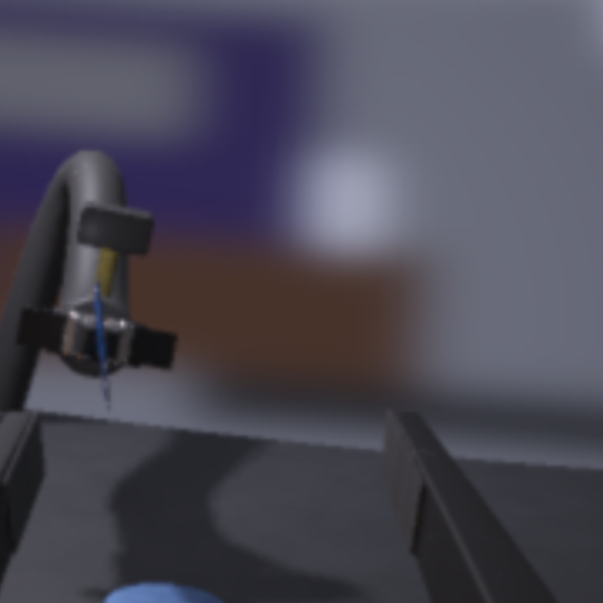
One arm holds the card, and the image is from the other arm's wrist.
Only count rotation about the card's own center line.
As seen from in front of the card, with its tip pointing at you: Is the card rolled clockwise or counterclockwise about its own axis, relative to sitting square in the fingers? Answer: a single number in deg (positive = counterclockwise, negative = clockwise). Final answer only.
14.7

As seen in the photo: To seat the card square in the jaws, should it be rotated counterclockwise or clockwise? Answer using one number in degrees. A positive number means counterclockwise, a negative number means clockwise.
-14.7
